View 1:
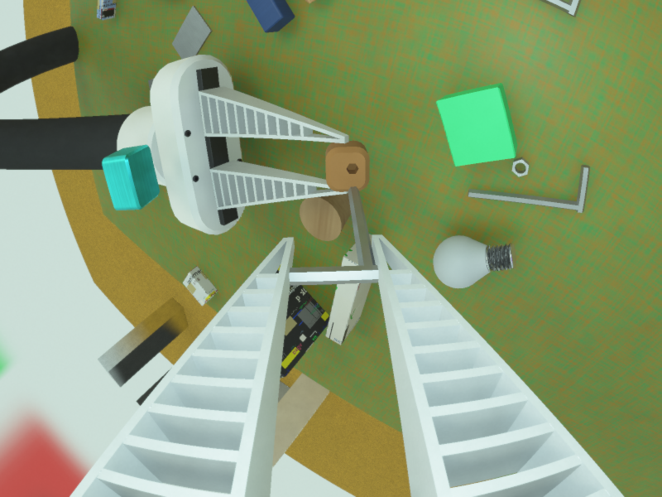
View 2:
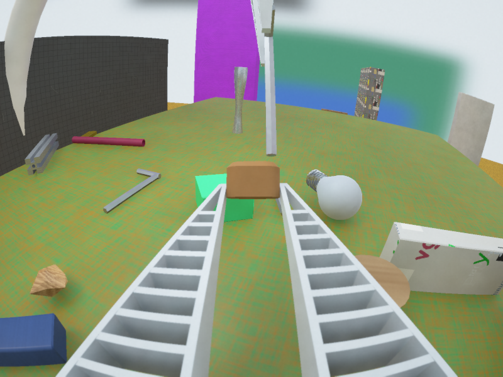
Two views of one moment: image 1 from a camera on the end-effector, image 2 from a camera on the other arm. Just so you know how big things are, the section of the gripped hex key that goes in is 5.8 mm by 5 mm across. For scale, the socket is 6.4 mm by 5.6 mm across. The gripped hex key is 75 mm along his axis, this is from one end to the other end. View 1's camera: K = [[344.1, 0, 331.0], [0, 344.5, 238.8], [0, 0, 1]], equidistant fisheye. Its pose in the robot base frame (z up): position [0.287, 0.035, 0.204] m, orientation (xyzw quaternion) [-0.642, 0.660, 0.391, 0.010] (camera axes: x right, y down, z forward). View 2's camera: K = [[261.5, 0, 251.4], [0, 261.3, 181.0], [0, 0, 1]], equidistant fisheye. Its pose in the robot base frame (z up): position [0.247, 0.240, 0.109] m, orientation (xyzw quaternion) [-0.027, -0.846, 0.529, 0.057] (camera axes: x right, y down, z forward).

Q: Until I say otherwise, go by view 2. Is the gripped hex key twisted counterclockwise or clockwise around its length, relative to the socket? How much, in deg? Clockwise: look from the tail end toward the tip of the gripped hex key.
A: 0°

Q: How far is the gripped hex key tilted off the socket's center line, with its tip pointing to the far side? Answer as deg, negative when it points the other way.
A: 0

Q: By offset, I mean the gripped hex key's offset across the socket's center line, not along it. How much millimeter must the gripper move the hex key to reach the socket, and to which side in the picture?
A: 10.2 mm to the left

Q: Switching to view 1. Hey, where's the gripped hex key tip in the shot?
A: (353, 190)

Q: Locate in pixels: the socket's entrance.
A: (352, 168)

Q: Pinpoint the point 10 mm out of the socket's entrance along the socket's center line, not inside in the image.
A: (353, 175)

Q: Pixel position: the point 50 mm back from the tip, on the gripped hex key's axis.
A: (362, 239)

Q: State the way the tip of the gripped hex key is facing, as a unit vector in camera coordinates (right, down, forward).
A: [-0.01, -0.49, 0.87]

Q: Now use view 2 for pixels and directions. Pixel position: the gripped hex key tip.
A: (271, 155)

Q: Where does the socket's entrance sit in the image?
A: (250, 165)

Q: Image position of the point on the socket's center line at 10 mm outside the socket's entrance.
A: (250, 145)

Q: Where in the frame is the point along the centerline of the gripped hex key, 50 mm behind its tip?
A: (269, 67)

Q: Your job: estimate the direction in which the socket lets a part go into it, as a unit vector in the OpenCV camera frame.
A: [0.00, 0.99, -0.11]

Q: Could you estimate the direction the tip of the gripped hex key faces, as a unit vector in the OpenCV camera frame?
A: [0.00, 0.99, -0.11]

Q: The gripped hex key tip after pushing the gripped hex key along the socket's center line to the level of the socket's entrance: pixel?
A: (271, 165)

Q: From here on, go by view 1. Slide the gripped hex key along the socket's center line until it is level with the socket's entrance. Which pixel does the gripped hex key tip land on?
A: (352, 187)
